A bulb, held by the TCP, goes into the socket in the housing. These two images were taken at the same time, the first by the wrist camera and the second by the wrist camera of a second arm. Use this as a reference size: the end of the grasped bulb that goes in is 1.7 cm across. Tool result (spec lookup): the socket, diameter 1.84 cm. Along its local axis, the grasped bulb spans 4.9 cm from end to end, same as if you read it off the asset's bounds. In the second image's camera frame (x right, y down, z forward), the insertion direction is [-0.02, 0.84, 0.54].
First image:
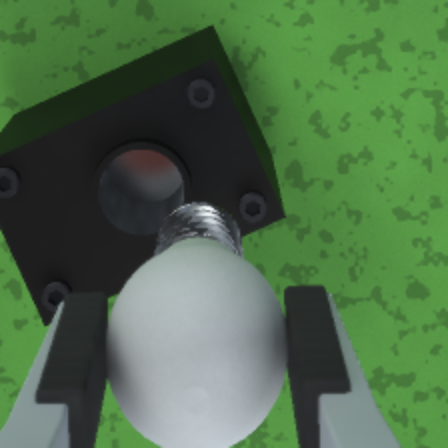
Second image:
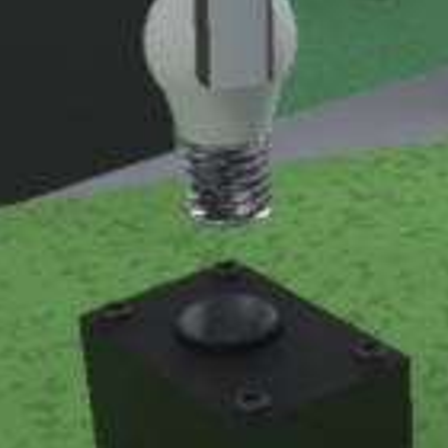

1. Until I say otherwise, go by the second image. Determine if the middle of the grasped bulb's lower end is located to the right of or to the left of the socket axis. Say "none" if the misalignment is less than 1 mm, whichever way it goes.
Right
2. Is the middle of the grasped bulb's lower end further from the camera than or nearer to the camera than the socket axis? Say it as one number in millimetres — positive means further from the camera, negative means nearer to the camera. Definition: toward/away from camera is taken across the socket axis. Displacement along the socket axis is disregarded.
13
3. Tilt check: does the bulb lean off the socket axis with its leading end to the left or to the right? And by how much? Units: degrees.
0 degrees
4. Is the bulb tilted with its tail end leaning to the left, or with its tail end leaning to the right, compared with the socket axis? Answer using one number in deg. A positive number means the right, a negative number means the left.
0
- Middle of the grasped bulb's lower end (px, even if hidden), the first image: (199, 242)
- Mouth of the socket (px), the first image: (141, 192)
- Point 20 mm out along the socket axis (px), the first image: (133, 232)
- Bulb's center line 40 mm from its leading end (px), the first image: (196, 362)
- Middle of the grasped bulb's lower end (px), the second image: (229, 211)
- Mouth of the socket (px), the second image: (228, 317)
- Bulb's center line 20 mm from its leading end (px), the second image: (224, 115)
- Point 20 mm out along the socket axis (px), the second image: (222, 221)
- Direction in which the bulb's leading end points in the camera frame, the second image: [-0.02, 0.84, 0.54]
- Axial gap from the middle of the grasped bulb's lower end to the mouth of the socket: 16 mm
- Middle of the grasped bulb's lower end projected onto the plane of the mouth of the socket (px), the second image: (234, 286)
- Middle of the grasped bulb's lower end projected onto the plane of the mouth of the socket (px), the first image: (200, 208)
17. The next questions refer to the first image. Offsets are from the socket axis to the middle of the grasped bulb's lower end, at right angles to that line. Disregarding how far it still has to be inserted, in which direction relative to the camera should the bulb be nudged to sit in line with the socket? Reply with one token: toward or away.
toward
